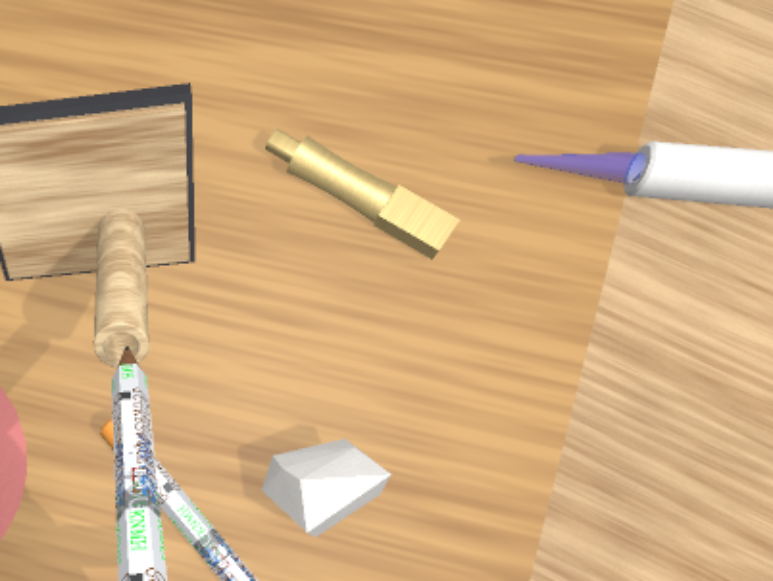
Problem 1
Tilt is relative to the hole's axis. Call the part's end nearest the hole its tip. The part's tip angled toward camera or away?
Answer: away
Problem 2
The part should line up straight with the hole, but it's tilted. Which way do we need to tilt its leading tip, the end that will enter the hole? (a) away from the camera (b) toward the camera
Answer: b
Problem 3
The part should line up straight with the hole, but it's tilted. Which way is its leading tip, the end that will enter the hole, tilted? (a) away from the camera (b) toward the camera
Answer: a
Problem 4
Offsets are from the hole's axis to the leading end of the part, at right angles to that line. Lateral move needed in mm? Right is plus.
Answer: -1.6 mm
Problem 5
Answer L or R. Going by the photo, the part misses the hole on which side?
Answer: R
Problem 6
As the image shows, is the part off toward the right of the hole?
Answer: Yes
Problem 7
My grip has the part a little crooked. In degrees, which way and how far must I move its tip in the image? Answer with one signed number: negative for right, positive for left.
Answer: -2°
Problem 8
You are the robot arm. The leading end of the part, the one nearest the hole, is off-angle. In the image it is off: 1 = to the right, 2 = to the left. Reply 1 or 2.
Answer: 2
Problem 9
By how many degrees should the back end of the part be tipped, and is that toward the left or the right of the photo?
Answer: 2°, toward the left.
